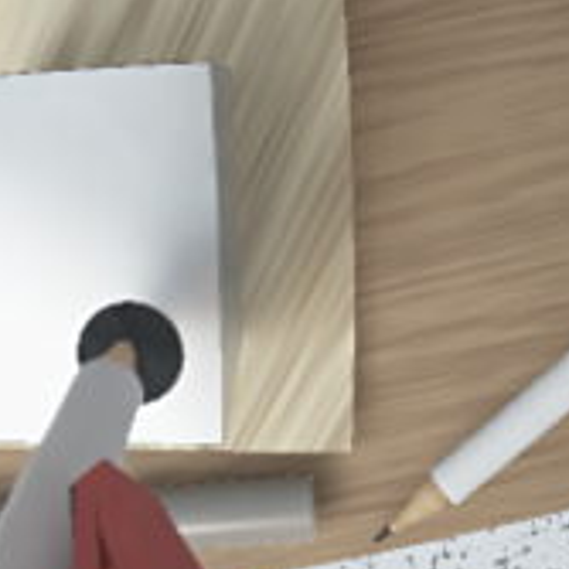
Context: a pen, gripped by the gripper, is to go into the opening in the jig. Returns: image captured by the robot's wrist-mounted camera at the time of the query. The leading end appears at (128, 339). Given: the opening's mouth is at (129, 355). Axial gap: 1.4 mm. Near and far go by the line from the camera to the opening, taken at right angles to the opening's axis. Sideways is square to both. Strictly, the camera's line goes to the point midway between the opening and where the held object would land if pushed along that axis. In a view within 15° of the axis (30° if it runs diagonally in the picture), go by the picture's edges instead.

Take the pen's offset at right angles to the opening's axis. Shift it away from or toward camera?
Away
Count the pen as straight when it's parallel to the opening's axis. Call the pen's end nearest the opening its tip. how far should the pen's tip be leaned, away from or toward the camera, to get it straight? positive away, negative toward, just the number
+5.7°
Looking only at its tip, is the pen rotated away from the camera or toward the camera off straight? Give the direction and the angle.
Toward the camera, 5.7°
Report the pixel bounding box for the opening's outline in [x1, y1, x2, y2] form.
[74, 300, 184, 407]
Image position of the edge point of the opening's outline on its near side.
(156, 308)
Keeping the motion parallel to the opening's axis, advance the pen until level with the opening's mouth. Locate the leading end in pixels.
(130, 337)
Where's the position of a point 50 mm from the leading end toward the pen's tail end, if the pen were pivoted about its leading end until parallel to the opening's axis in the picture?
(57, 455)
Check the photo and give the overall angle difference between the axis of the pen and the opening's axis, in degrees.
6.6°
